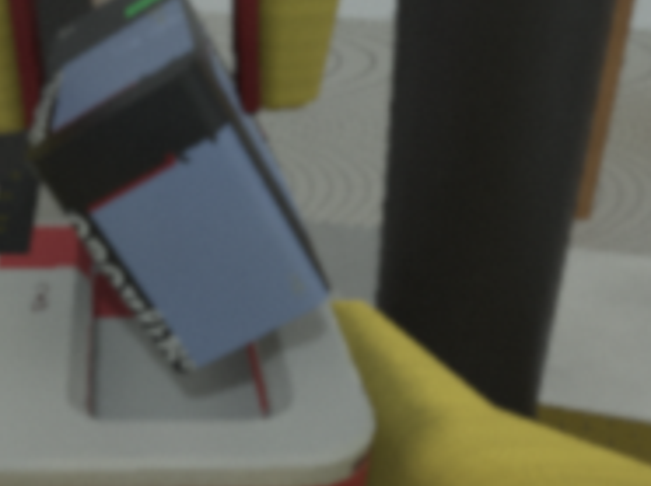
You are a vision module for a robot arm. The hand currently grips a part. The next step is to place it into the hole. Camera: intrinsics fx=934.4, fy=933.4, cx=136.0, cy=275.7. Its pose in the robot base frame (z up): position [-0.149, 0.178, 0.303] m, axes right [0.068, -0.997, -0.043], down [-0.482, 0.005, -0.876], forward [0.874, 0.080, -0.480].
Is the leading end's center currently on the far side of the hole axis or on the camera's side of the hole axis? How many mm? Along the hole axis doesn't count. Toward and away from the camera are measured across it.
Far side, 3.5 mm
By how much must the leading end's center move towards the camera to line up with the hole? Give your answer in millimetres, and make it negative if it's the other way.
3.5
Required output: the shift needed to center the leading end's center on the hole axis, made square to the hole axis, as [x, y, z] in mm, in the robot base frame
[-3.4, 7.0, 0.3]
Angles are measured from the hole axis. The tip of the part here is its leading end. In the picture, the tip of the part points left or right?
right
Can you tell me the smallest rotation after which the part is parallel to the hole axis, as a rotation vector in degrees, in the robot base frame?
[31, 2, 0]
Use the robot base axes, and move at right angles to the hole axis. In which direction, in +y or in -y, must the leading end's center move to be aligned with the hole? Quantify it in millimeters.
+y, 7.0 mm
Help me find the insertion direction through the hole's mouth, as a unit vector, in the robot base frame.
[0.00, 0.05, -1.00]
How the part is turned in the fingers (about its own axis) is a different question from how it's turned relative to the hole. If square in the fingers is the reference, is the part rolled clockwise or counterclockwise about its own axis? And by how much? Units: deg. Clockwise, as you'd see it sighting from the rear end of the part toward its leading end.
0 degrees
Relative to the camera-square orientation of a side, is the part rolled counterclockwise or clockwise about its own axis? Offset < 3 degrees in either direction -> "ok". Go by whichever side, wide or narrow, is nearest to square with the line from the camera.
Clockwise
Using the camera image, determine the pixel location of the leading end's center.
(226, 230)
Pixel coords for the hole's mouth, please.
(168, 280)
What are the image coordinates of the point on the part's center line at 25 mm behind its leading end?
(121, 63)
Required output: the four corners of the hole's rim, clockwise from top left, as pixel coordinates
(93, 194), (223, 193), (279, 407), (85, 410)
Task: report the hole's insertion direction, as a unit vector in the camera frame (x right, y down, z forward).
[0.00, 0.88, 0.48]
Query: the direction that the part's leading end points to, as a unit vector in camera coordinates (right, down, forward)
[0.52, 0.75, 0.41]
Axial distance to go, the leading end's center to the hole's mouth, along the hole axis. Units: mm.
5.6 mm
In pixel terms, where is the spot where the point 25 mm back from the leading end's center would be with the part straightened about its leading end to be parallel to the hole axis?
(236, 31)
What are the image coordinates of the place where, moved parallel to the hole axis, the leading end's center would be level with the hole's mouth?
(224, 269)
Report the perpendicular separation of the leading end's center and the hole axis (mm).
7.8 mm
